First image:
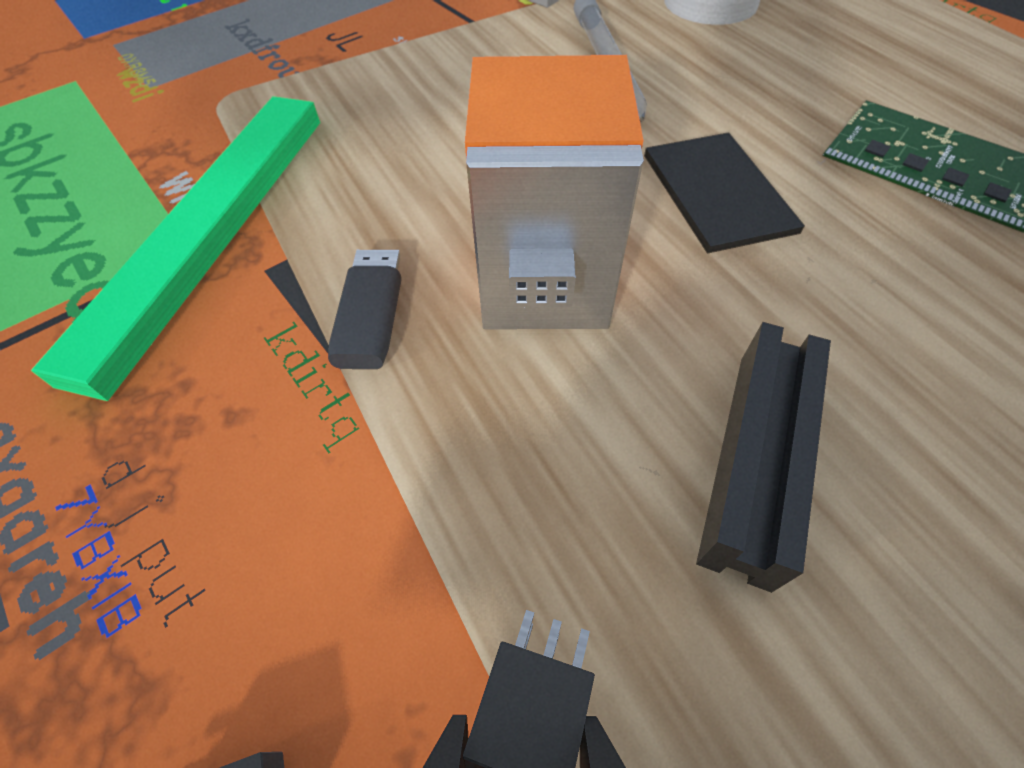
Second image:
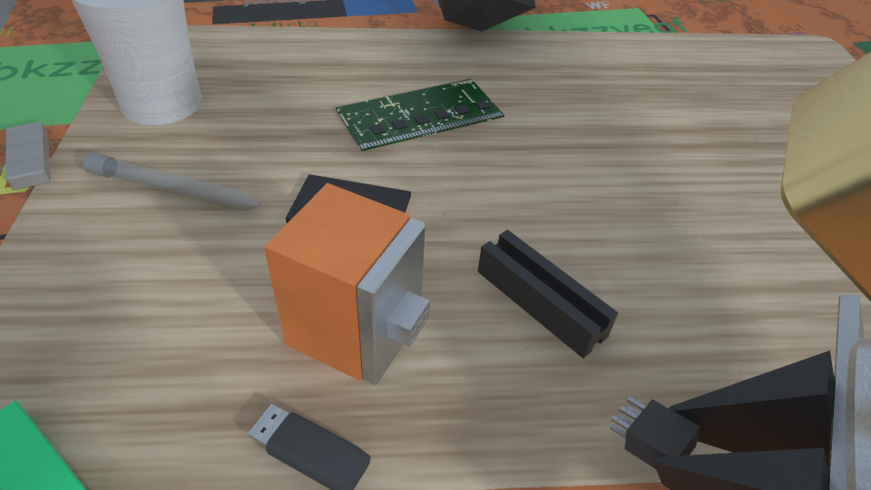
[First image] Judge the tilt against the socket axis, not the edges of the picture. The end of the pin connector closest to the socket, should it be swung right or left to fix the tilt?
It should be swung left.
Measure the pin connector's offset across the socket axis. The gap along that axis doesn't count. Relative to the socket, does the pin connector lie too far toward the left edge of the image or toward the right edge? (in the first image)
It lies too far toward the right edge.
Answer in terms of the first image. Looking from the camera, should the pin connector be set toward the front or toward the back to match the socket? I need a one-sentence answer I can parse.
It should be set toward the front.
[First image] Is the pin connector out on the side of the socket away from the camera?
Yes
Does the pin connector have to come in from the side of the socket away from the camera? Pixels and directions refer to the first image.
Yes
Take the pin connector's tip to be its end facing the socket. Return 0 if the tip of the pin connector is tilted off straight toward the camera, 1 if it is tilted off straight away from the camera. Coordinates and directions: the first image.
1
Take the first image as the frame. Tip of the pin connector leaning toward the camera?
No
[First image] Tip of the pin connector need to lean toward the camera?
Yes
